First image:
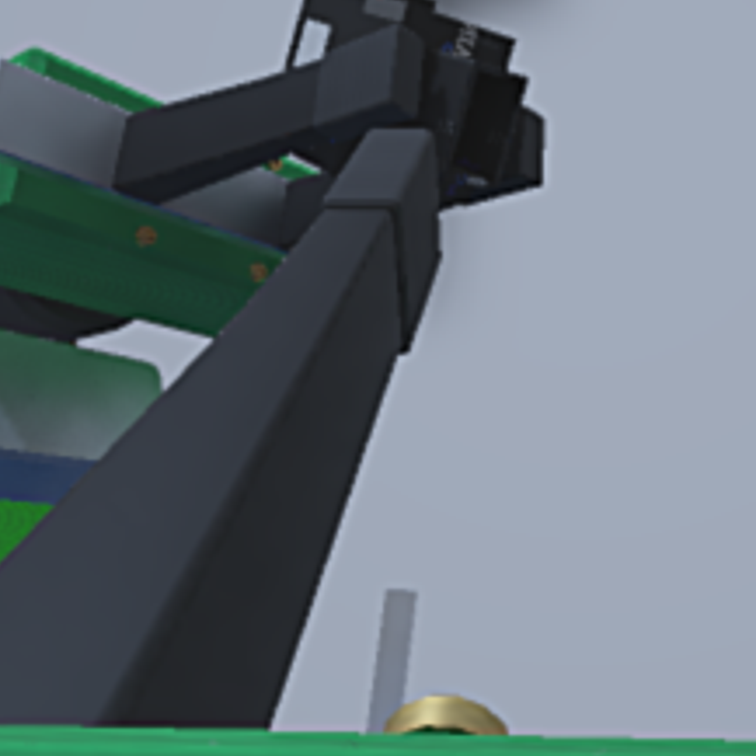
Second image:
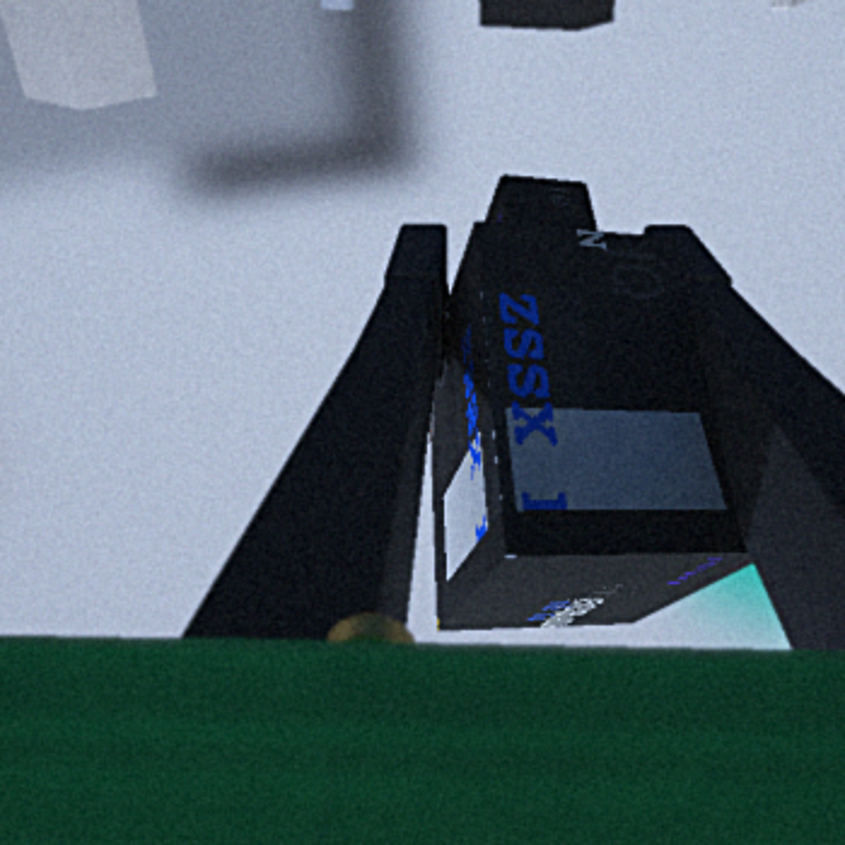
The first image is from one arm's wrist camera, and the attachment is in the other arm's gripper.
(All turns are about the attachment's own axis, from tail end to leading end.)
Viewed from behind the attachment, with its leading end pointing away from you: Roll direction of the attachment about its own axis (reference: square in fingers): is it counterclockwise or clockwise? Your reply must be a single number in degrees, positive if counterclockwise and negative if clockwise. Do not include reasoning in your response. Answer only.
-13
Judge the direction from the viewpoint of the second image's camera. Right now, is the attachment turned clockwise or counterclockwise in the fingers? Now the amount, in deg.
Clockwise, 13 degrees
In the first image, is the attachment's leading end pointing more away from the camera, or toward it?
Toward
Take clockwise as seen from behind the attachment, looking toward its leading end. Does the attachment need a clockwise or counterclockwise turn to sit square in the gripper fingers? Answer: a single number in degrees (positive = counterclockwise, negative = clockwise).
13
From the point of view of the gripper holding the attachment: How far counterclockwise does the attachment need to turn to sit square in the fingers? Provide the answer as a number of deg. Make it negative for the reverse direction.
13
